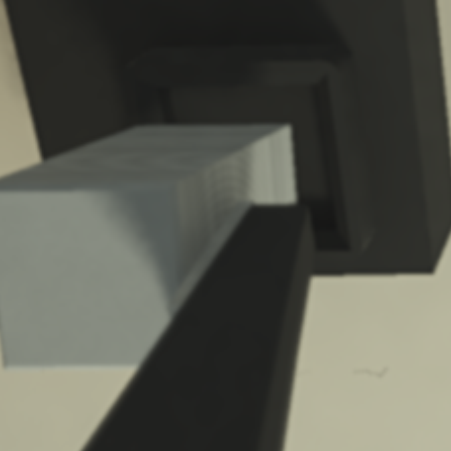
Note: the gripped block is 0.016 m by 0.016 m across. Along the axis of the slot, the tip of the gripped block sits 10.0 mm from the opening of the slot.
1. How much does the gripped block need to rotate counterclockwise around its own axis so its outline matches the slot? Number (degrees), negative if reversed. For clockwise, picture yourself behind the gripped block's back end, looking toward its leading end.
1

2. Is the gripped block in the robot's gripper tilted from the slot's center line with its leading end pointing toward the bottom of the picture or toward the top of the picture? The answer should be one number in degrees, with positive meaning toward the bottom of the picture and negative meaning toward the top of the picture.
10
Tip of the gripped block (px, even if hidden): (222,198)
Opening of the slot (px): (244,166)
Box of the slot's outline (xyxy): [150, 88, 333, 239]
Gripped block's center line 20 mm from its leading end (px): (148,242)
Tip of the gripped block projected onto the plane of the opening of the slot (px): (252,165)
